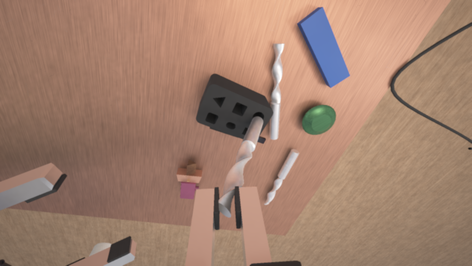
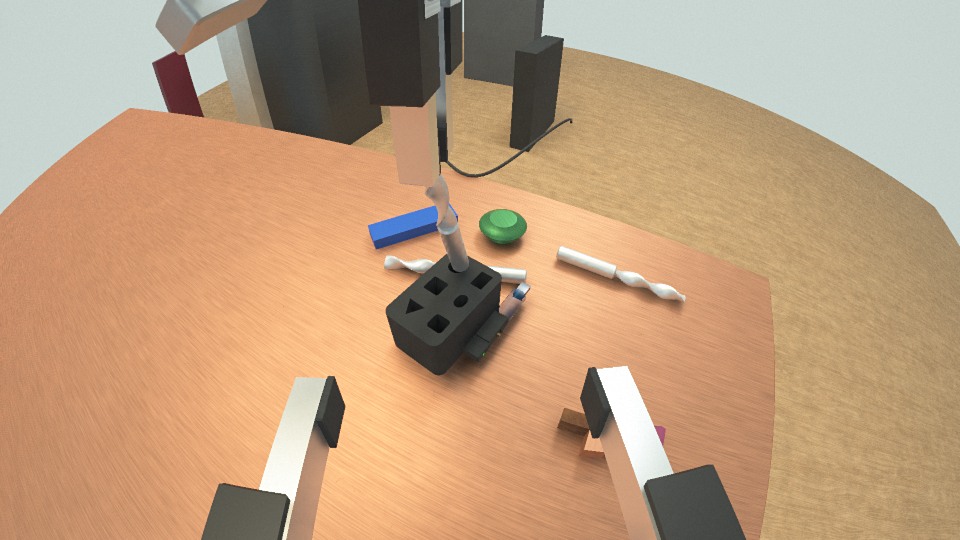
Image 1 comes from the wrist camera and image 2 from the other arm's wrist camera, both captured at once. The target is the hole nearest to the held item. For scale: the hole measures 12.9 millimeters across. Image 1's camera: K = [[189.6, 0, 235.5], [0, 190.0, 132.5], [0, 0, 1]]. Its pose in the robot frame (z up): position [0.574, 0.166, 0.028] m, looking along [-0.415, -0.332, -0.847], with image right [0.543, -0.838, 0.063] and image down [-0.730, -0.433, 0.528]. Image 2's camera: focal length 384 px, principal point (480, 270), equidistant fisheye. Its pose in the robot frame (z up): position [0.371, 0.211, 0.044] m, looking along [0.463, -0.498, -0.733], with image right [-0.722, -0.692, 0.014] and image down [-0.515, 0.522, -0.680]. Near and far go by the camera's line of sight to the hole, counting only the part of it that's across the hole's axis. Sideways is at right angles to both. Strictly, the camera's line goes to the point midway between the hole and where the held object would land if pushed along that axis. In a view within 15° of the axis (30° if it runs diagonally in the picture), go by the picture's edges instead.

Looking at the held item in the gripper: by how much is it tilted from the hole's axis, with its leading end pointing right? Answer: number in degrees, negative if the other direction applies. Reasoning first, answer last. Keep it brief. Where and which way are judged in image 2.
Leading end at (460, 264)
50 mm back along its center line: (448, 228)
If it were straight, that would be at (459, 209)
The difference has a component of 11.0 px left
At about 1.63 px/mm, that's 11.0 / 1.63 = 6.7 mm
Its rear end leans asin(6.7 / 50) = 8° that way, so its leading end points right
Answer: 8
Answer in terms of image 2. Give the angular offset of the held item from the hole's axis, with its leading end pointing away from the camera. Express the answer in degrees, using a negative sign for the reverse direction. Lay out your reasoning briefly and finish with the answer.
If it were straight, the held item would be seen about 44° from end-on
It's seen about 27° from end-on
Its rear end leans 44 - 27 = 17° toward the camera, so its leading end points away from the camera
Answer: 17
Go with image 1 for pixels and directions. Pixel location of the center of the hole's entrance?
(258, 117)
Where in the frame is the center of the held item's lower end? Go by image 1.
(257, 121)
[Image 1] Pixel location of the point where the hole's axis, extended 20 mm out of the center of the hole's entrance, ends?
(261, 126)
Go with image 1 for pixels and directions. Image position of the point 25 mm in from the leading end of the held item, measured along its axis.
(253, 131)
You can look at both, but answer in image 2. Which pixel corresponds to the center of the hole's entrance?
(456, 266)
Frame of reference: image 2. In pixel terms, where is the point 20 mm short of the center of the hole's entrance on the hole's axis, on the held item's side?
(456, 246)
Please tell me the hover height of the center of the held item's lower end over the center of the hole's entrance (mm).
3.6 mm
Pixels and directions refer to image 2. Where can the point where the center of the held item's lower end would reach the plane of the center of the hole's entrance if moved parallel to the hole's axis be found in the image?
(460, 268)
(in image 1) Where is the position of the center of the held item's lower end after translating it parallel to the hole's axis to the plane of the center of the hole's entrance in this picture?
(257, 119)
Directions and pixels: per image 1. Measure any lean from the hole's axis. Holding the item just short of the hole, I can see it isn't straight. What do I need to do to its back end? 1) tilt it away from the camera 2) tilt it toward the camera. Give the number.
1
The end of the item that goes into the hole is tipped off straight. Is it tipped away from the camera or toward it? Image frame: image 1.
away
